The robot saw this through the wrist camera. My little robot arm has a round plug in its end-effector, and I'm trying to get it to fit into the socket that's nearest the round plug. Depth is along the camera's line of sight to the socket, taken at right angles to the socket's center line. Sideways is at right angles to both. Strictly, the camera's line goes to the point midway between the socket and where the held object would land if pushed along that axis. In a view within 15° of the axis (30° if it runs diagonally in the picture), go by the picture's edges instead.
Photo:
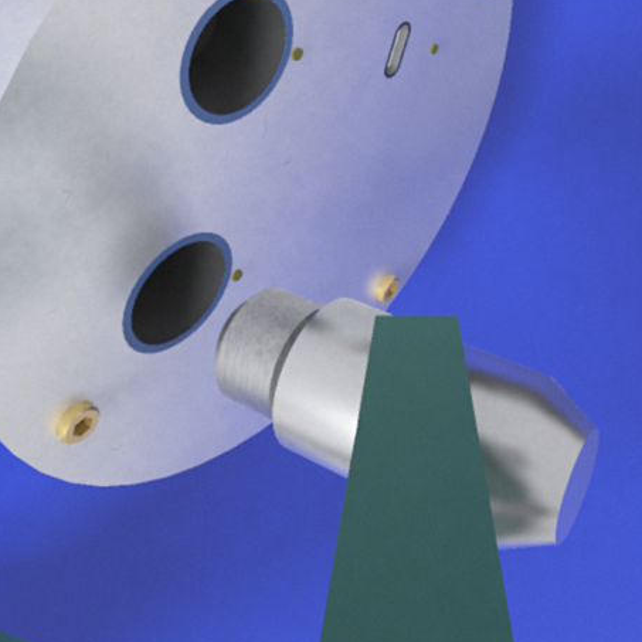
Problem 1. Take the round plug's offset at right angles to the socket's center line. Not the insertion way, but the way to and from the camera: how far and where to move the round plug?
3.8 mm closer to the camera
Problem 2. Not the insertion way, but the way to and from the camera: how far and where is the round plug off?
3.8 mm too far from the camera
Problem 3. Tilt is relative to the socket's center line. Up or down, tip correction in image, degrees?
Up 11°
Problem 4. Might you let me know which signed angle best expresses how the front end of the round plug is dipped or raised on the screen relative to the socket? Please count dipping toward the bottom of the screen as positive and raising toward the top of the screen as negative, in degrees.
+11°
